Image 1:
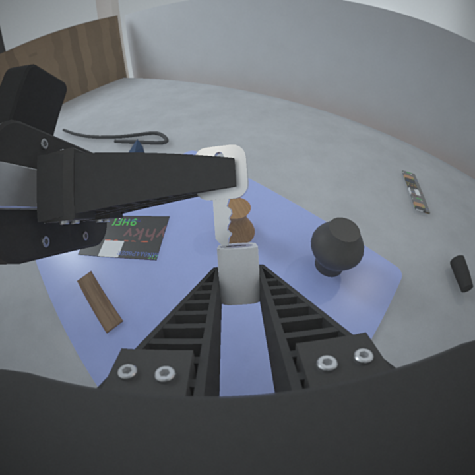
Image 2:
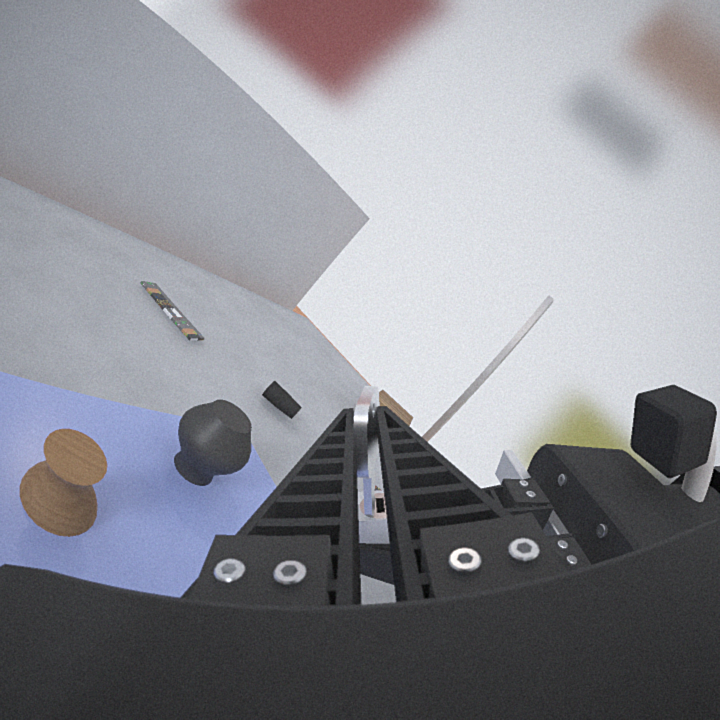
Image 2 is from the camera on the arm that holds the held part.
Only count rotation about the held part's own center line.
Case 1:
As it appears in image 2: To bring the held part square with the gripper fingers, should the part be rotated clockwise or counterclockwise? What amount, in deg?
Counterclockwise, 11°
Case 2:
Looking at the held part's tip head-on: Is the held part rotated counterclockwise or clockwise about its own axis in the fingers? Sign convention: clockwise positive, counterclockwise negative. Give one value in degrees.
-11
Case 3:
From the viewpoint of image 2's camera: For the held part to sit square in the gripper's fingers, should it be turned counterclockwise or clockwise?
Counterclockwise
